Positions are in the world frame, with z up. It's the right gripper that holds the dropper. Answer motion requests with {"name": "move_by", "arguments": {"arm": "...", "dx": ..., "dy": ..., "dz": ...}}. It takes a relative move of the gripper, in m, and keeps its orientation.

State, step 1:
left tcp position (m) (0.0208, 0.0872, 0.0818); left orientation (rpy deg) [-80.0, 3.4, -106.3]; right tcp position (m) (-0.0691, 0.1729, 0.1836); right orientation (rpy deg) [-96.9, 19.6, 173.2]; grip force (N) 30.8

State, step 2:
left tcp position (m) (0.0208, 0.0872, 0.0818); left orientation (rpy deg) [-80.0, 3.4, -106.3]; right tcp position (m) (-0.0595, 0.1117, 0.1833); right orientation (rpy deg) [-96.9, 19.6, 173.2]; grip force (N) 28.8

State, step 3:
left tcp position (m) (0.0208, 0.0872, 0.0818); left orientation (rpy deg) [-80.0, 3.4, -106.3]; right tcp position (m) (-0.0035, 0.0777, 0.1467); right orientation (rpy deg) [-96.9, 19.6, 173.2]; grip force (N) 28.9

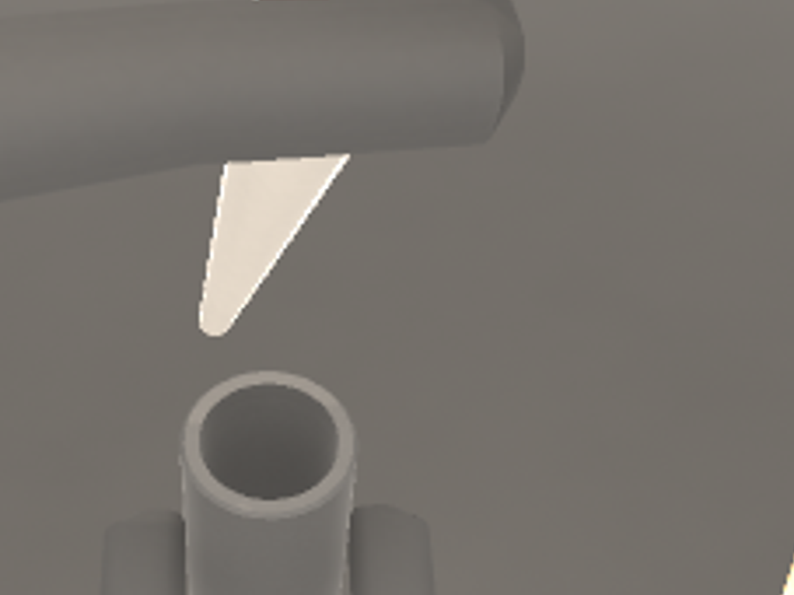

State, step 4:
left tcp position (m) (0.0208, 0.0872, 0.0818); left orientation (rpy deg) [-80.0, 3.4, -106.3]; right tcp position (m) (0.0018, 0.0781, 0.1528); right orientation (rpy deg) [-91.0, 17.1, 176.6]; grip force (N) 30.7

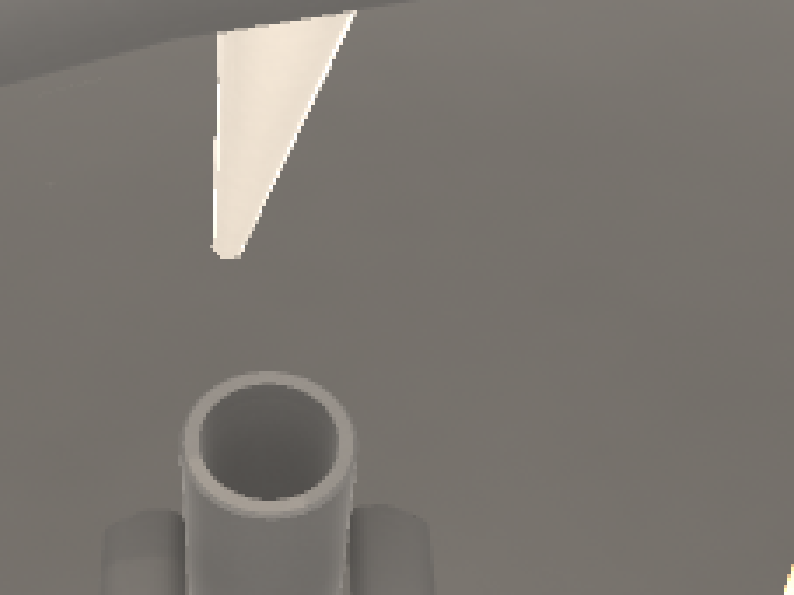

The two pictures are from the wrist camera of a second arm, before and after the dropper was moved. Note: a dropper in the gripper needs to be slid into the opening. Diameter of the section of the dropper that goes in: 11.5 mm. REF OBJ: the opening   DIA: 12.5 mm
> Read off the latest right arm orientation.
[-91.0, 17.1, 176.6]
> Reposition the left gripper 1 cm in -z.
{"name": "move_by", "arguments": {"arm": "left", "dx": 0.0000, "dy": 0.0000, "dz": -0.0100}}
